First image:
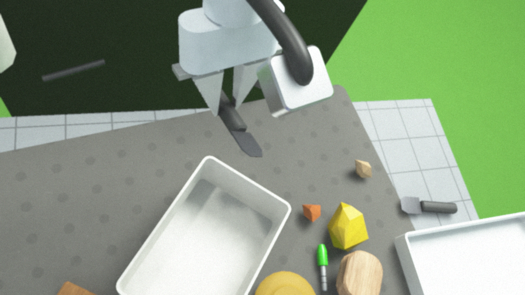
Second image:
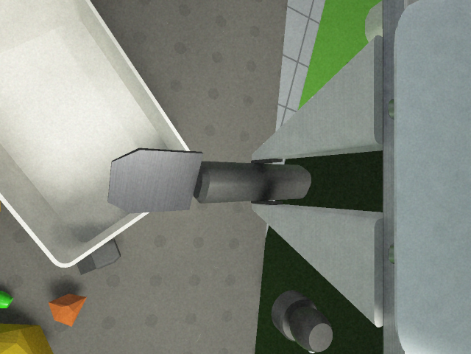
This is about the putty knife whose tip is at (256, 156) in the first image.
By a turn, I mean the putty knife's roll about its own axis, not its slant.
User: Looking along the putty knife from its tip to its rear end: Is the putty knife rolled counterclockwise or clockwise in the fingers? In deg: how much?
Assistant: 30 degrees clockwise
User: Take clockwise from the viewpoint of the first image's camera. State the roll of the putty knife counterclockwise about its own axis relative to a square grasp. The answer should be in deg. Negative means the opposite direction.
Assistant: -30
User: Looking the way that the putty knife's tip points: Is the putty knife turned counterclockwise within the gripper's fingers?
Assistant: yes
